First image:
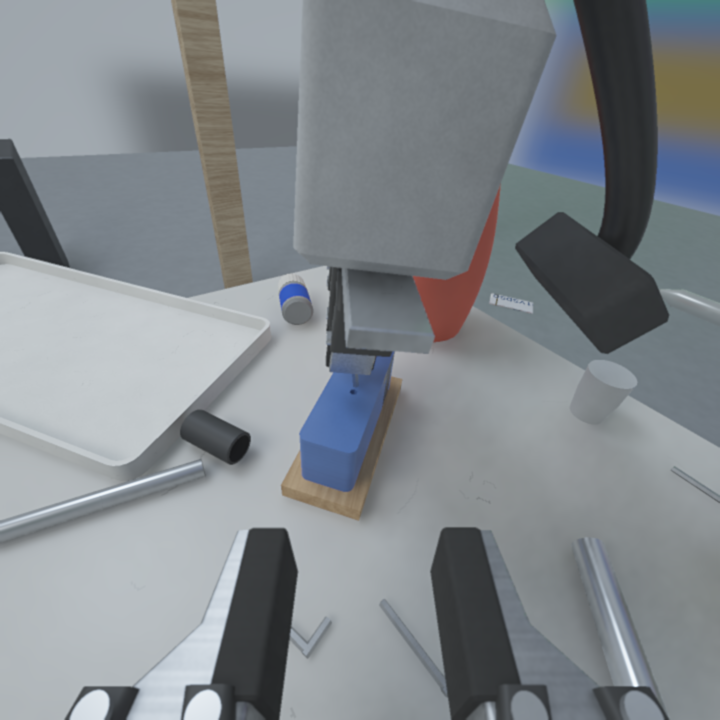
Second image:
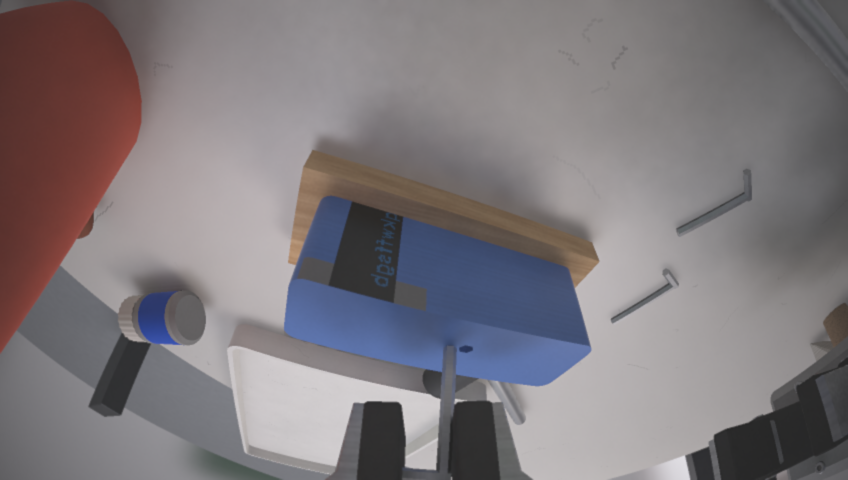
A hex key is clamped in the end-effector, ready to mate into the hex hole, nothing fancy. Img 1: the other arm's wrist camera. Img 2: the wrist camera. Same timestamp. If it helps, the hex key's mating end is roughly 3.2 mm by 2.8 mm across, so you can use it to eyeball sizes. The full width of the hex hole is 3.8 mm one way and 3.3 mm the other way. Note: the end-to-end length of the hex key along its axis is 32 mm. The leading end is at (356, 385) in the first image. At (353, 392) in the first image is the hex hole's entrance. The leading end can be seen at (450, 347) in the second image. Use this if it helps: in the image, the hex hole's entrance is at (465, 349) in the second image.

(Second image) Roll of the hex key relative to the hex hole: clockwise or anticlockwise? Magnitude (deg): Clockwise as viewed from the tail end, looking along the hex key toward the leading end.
Hard to tell from this view: probably between 5° clockwise and 29° anticlockwise. I'd look again from closer, or from another side.
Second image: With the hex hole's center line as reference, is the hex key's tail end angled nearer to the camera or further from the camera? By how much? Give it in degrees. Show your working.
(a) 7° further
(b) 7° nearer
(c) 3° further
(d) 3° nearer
Leading end at (450, 347)
30 mm back along its center line: (443, 474)
If it were straight, that would be at (450, 472)
The difference has a component of 3.2 px further from the camera
At about 0.91 px/mm, that's 3.2 / 0.91 = 3.5 mm
Its tail end leans asin(3.5 / 30) = 7° that way, so its leading end points nearer to the camera
Answer: a
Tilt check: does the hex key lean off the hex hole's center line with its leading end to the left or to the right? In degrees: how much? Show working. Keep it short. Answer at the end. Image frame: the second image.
Leading end at (450, 347)
30 mm back along its center line: (443, 474)
If it were straight, that would be at (450, 472)
The difference has a component of 7.9 px to the left
At about 4.97 px/mm, that's 7.9 / 4.97 = 1.6 mm
Its tail end leans asin(1.6 / 30) = 3° that way, so its leading end points to the right
Answer: right, 3°
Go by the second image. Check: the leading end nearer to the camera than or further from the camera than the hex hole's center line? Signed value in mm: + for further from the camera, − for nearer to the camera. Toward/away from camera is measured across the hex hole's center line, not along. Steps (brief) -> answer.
The second image: leading end at (450, 347), hex hole at (465, 349)
The first image: leading end at (356, 385), hex hole at (353, 392)
Let g be the gap along the axis, d the offset away from the second image's camera, and s the offset to the right in the second image
s ≈ -3.8 mm
In the second image it looks -0.6 mm out along the axis: 0.86 g + 0.5 d + 0.01 s = -0.6
In the first image it looks 0.9 mm across the axis (right is positive): -0.98 d + 0.18 s = 0.9
Solving: g = 0.3 mm, d = -1.6 mm
Answer: -1.6
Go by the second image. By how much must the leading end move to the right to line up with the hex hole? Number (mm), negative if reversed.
+3.8
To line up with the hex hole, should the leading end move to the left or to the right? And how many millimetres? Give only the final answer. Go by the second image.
right, 3.8 mm
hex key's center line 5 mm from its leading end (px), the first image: (355, 377)
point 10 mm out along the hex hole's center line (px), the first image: (354, 375)
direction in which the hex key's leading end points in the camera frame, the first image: [0.06, 0.80, 0.60]
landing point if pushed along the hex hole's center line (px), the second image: (450, 346)
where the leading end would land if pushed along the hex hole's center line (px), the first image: (355, 386)
